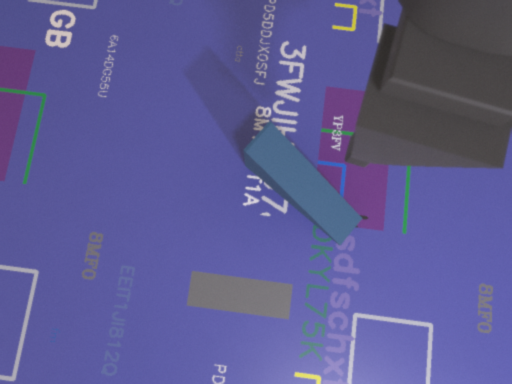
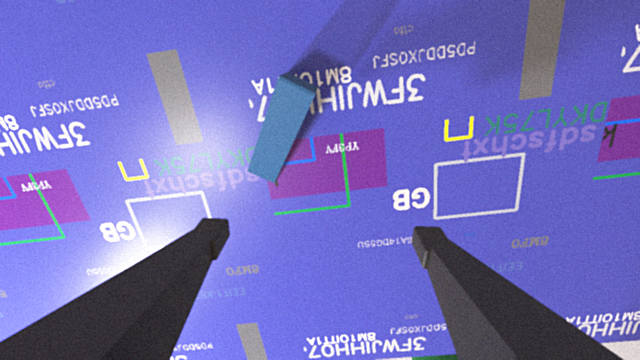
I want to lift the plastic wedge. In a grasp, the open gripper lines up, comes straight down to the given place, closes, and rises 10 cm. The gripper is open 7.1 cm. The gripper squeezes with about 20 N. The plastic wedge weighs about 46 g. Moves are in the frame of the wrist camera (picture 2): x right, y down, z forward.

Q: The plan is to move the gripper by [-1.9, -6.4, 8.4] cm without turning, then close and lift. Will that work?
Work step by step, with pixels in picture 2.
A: Open fingertips: [239, 112] and [345, 115]
Their height above the table: 3.5 cm
Way in: clear.
The fingers overlap it by 0.3 cm from their tips.
They meet a corner or a slope.
That's too steep for friction to hold.
Answer: No
